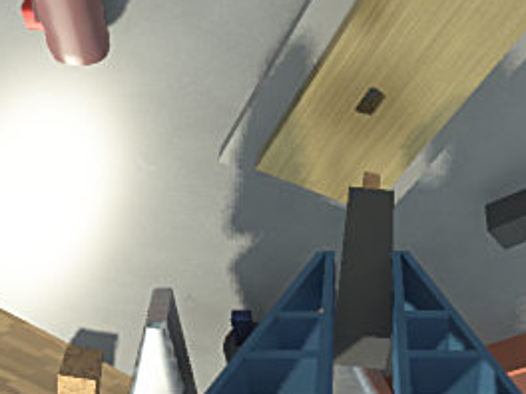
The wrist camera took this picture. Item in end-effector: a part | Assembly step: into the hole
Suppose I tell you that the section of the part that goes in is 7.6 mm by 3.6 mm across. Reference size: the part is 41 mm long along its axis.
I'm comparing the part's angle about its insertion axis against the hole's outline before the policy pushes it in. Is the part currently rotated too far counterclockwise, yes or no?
Yes.
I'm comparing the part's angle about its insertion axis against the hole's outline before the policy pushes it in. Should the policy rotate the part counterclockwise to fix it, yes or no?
No.
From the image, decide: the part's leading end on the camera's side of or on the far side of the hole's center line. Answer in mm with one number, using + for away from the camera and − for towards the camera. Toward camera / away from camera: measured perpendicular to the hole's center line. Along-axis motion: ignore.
-1.7
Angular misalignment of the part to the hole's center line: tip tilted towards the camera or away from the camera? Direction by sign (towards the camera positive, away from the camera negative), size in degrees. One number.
0
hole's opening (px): (370, 102)
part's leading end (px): (371, 183)
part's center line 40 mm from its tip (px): (360, 347)
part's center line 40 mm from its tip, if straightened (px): (369, 348)
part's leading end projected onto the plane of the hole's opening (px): (371, 96)
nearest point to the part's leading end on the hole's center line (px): (369, 189)
